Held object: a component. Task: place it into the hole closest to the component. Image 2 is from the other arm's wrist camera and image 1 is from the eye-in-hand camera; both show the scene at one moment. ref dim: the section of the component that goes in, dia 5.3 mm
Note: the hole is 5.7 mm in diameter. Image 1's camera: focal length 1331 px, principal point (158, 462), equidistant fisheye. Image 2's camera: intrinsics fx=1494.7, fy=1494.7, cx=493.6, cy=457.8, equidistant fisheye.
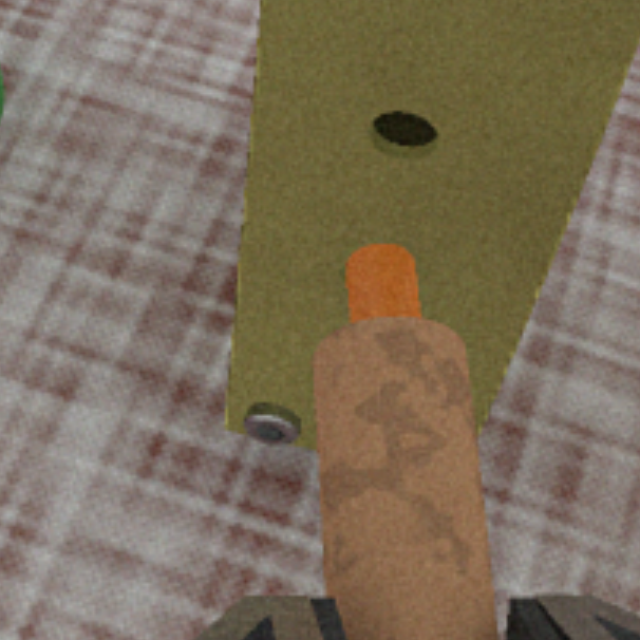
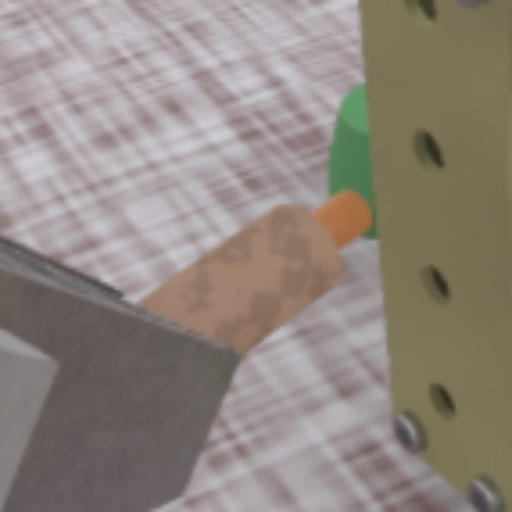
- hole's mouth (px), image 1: (403, 136)
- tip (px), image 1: (380, 263)
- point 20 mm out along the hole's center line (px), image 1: (363, 339)
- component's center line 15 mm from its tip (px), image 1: (396, 433)
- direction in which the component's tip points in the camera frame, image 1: [0.01, -0.88, 0.47]
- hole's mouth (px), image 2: (427, 152)
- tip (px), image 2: (354, 210)
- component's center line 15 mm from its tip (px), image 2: (263, 275)
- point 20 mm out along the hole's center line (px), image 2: (282, 220)
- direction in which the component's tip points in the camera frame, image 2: [0.60, -0.56, 0.57]
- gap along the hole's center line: 10.7 mm
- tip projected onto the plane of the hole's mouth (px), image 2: (430, 174)
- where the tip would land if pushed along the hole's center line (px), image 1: (400, 161)
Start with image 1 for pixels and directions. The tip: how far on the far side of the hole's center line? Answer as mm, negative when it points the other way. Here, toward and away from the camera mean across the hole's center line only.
3.0
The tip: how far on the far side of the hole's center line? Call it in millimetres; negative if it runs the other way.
3.0
